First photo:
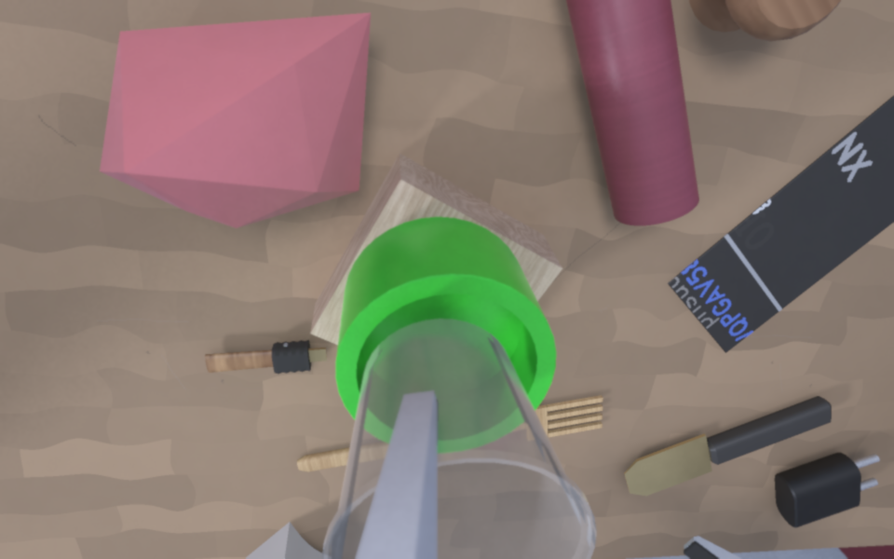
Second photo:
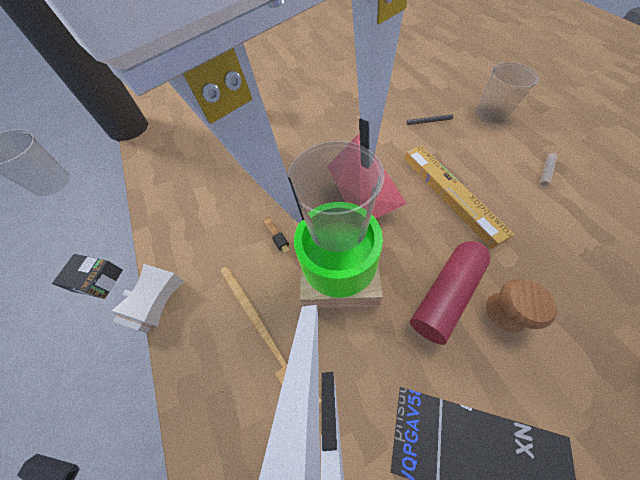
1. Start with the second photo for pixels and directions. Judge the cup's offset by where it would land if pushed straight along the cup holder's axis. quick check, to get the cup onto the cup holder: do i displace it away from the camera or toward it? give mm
toward the camera, 4.7 mm

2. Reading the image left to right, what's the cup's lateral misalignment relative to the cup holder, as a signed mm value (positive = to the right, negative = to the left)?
+0.8 mm

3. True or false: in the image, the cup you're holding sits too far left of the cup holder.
False

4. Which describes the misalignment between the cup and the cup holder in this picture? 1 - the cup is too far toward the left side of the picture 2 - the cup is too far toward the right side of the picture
2
